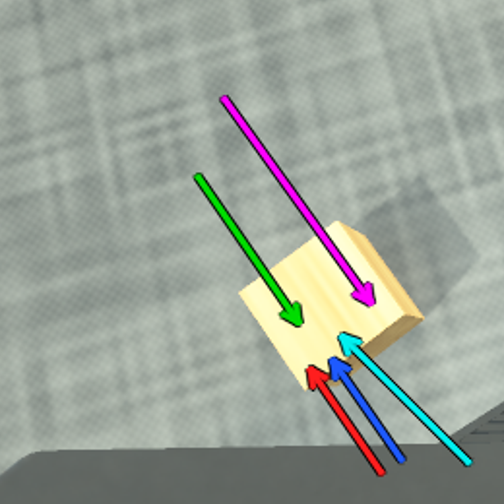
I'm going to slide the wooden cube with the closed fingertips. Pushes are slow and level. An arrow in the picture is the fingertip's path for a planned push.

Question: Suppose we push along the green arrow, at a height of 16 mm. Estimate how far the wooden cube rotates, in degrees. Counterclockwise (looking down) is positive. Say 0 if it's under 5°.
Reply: 61
